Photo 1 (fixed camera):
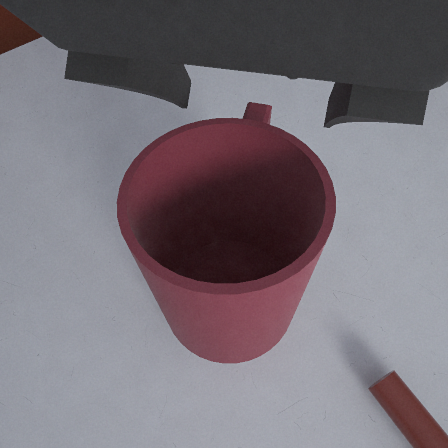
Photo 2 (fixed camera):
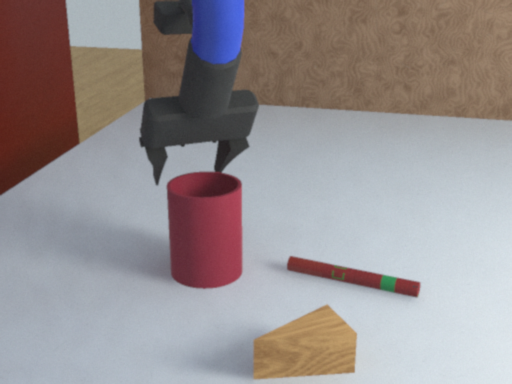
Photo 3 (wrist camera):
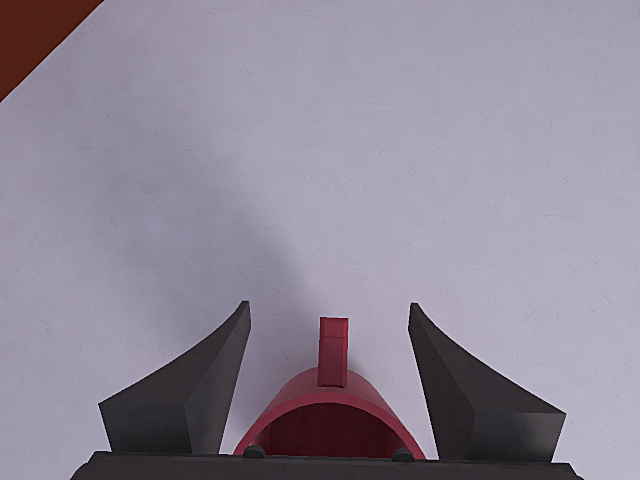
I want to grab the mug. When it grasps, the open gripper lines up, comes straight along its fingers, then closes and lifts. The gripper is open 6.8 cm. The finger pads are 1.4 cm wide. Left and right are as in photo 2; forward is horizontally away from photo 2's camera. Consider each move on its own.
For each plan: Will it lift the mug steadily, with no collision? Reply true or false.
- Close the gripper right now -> true
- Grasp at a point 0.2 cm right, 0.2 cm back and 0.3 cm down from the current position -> true
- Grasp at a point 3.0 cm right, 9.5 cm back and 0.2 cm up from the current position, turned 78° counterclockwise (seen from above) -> true
